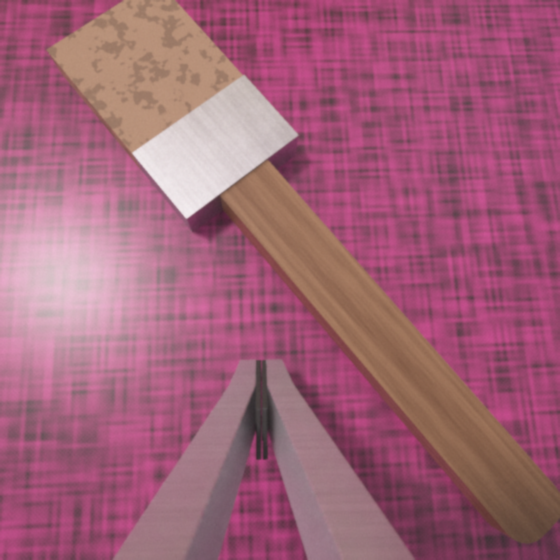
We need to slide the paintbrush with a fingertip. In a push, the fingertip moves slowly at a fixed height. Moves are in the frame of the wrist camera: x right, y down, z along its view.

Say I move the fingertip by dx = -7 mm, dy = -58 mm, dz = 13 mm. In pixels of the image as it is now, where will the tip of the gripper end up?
(239, 178)

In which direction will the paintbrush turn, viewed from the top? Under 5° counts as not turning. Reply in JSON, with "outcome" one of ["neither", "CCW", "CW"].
{"outcome": "neither"}
